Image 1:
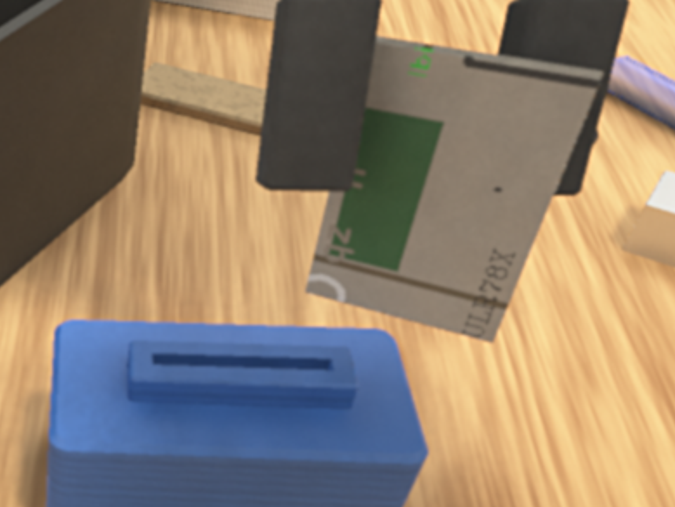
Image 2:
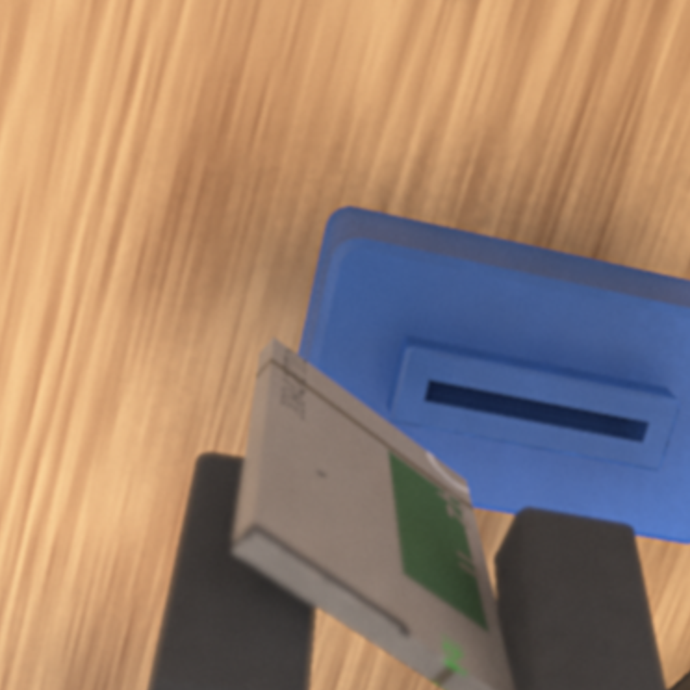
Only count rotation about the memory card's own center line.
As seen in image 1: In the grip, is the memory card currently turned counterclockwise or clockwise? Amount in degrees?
Clockwise, 28 degrees

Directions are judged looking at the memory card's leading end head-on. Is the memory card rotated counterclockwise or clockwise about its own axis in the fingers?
Counterclockwise
